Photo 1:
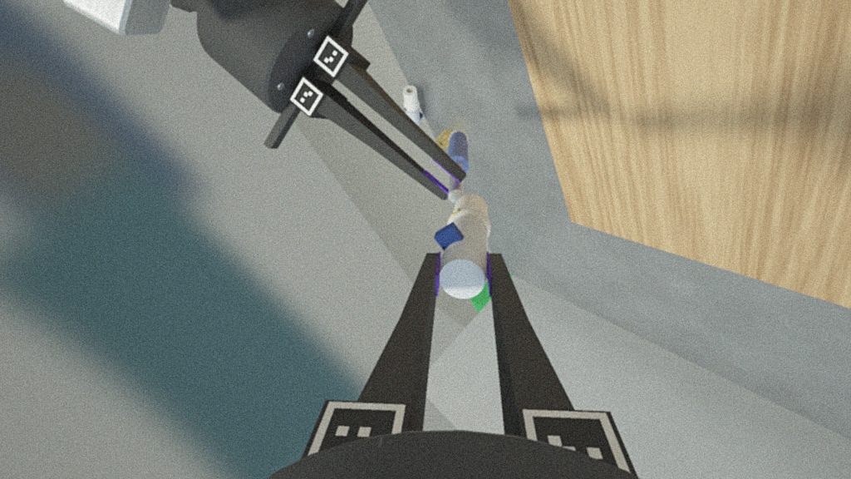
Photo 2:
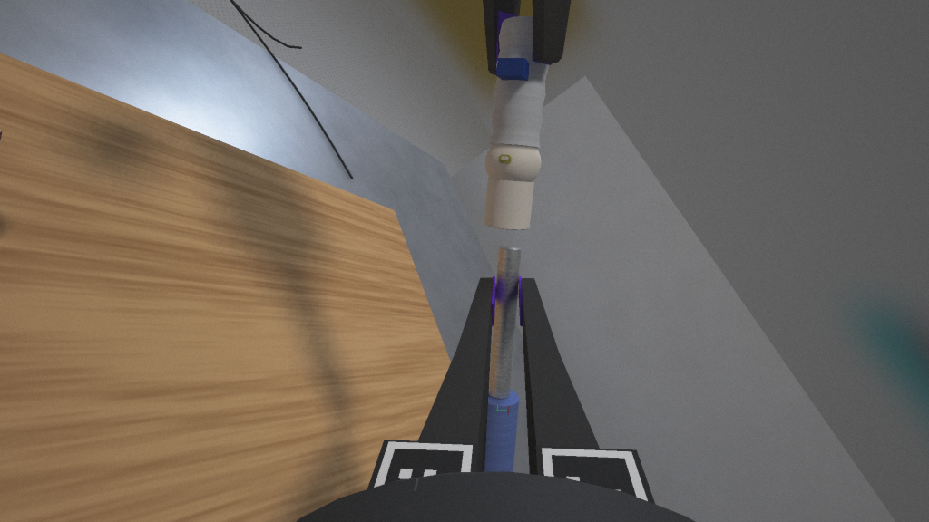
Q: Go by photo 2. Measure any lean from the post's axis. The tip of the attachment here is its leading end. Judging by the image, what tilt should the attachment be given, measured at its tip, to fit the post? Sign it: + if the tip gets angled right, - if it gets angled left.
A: 2°
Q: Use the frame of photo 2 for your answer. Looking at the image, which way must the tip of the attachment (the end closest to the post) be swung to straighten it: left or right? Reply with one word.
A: right
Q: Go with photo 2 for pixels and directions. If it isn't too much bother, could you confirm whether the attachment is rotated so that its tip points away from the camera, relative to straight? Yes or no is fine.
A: Yes
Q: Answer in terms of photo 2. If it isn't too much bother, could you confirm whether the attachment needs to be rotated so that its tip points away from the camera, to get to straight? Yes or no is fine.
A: No
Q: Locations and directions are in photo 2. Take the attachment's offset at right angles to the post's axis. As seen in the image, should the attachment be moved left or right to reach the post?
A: Right
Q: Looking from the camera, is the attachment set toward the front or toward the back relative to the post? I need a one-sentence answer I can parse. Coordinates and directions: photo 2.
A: It is set toward the back.
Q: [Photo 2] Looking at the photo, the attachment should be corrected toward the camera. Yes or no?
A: Yes
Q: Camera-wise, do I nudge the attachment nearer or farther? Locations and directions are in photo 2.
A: nearer
